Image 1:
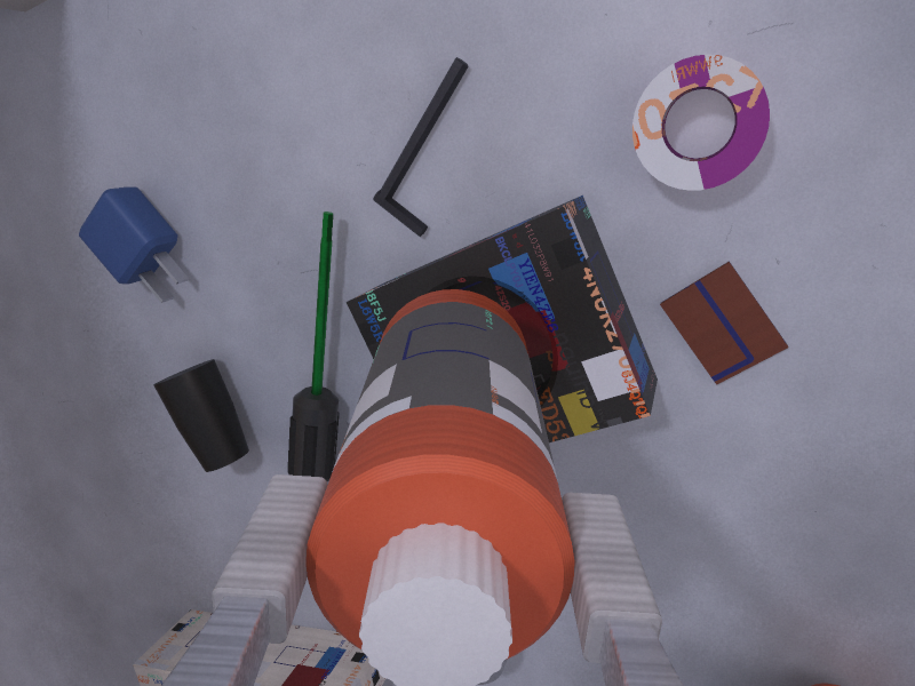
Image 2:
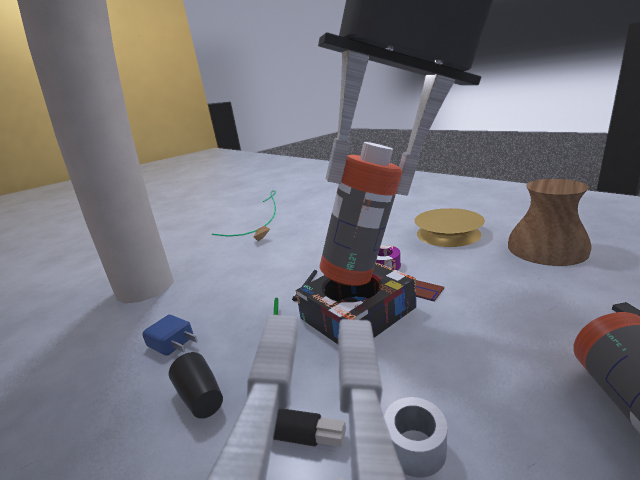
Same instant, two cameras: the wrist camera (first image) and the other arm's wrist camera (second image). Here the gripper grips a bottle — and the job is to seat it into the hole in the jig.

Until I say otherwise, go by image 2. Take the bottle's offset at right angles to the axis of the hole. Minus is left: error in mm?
-4.6 mm
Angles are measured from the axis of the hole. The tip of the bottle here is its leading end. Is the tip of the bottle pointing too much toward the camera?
Yes
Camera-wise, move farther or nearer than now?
Nearer
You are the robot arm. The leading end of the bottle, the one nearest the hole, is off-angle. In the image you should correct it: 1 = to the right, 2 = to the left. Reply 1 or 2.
1
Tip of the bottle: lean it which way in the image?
Right
